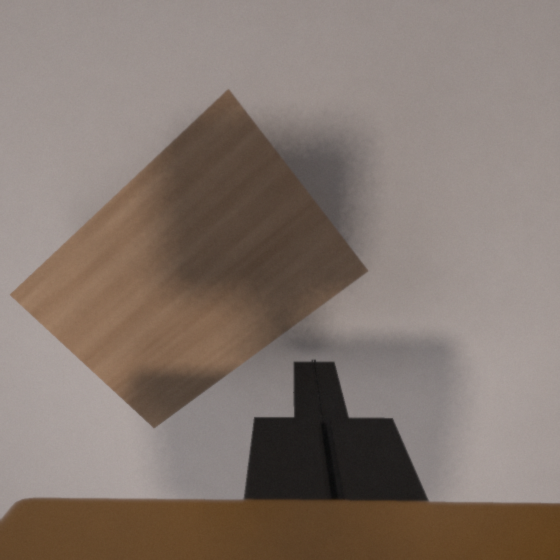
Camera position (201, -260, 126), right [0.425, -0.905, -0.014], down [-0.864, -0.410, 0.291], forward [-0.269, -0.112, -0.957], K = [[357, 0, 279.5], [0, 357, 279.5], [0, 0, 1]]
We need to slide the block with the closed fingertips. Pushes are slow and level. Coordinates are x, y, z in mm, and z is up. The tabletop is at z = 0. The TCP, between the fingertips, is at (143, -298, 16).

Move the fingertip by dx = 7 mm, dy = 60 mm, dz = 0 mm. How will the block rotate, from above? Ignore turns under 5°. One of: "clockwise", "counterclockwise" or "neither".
clockwise

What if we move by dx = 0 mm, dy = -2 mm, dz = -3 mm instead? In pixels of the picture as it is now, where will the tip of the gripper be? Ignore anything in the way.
(317, 371)

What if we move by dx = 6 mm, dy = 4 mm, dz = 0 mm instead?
(310, 357)

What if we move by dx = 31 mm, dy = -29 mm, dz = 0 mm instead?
(430, 334)
